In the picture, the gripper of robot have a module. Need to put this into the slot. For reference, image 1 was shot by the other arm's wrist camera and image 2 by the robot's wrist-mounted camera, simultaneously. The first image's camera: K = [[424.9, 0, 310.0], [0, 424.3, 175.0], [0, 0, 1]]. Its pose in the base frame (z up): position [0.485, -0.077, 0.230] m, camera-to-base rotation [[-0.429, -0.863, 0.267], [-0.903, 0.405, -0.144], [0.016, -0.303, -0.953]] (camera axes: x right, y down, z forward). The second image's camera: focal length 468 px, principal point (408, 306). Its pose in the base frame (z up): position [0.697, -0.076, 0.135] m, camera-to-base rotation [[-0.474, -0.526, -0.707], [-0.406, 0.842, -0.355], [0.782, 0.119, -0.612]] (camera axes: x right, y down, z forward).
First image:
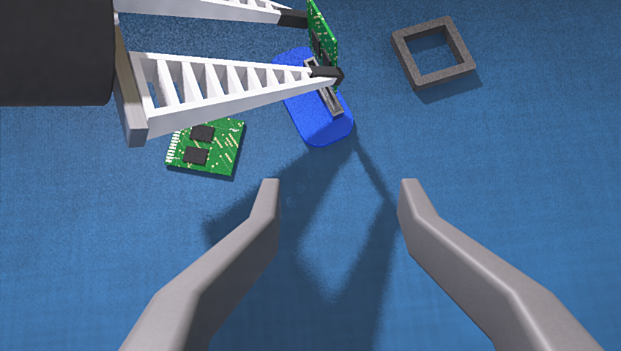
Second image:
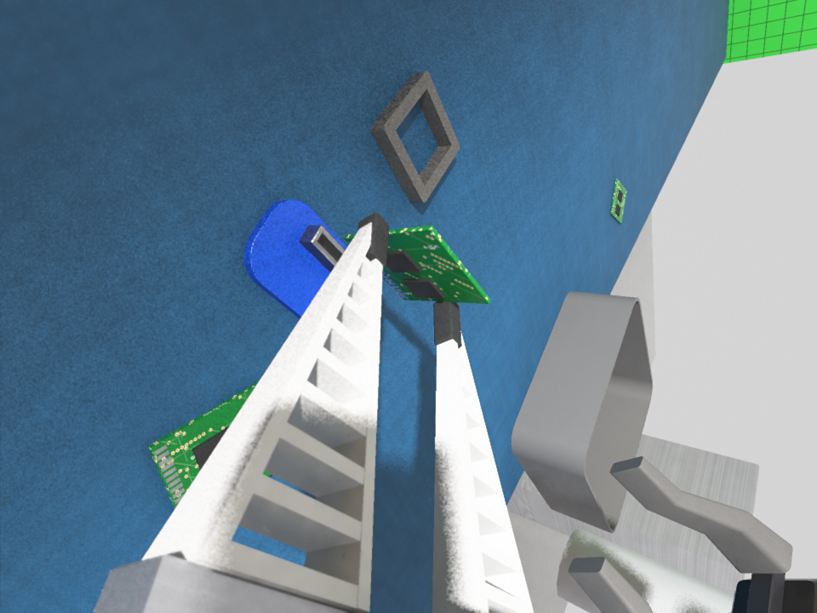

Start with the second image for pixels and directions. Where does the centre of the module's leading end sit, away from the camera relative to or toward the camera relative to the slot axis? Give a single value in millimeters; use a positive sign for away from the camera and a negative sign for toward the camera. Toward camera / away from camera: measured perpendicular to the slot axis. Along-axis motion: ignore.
-1
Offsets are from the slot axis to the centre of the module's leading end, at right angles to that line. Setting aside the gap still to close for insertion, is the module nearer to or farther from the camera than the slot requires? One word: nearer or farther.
nearer
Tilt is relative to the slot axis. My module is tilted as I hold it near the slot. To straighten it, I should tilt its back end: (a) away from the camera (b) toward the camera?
a
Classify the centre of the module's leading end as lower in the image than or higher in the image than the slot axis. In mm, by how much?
0 mm
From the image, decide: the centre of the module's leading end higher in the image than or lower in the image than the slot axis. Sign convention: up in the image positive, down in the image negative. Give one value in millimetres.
0
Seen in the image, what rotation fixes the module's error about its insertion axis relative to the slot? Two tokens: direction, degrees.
anticlockwise 2.7
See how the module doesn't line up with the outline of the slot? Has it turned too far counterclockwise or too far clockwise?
clockwise
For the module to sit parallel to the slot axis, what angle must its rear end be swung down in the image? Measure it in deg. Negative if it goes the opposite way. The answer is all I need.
4.3
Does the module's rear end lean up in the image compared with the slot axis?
Yes
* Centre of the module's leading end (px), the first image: (323, 70)
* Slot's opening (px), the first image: (323, 85)
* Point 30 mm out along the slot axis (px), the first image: (326, 55)
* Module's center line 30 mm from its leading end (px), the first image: (321, 30)
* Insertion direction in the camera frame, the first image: [-0.02, 0.30, 0.95]
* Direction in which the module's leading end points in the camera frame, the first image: [0.05, 0.43, 0.90]
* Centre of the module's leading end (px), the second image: (376, 269)
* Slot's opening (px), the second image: (350, 267)
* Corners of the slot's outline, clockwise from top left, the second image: (323, 232), (378, 290), (374, 298), (318, 241)
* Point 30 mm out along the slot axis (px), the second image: (414, 274)
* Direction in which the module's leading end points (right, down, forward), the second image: [-0.70, -0.04, 0.71]
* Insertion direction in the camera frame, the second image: [-0.78, -0.12, 0.61]
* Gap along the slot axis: 14 mm
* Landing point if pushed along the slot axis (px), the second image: (347, 266)
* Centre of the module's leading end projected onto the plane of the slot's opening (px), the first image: (321, 83)
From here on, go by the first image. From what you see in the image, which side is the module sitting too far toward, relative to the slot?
The left
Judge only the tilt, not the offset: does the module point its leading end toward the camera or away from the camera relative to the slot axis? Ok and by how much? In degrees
Toward, 7.4°
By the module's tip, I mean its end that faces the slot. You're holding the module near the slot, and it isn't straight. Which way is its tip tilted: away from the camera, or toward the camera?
toward
